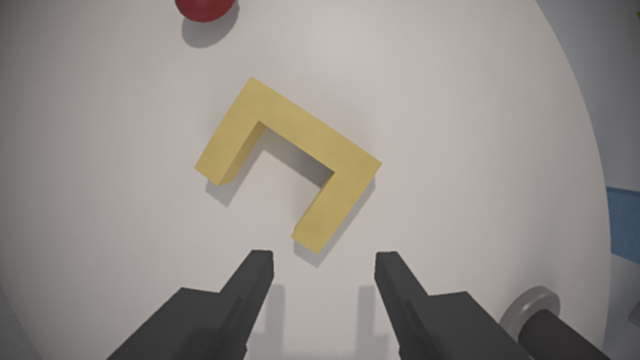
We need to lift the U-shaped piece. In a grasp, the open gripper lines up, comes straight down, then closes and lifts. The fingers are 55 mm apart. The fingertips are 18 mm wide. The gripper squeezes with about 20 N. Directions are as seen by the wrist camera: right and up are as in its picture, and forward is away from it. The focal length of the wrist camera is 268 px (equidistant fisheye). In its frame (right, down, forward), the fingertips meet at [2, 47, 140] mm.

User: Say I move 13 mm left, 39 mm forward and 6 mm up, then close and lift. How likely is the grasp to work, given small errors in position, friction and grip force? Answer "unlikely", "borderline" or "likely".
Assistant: borderline
